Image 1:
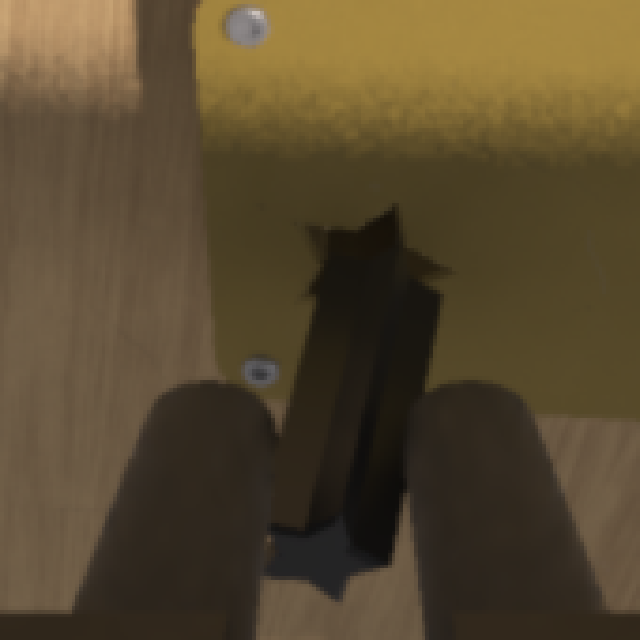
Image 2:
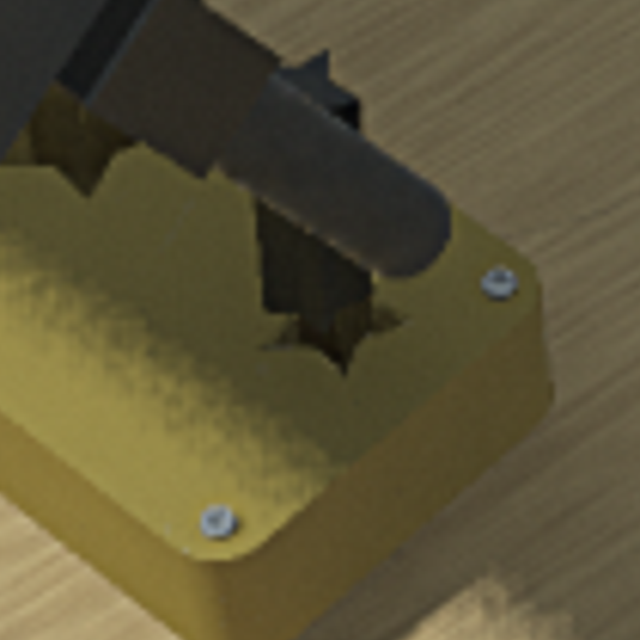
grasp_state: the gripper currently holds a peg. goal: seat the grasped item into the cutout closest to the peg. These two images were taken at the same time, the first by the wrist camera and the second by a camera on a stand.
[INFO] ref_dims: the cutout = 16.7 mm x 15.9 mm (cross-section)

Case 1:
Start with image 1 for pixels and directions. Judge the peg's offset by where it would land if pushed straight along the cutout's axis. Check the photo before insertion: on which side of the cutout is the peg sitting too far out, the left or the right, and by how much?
The right, 1.7 mm
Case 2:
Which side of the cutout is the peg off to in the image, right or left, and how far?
Right, 1.7 mm
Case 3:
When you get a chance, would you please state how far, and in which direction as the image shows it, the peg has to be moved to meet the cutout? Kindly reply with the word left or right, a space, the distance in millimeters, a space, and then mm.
left 1.7 mm
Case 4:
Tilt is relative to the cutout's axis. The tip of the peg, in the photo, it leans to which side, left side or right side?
right
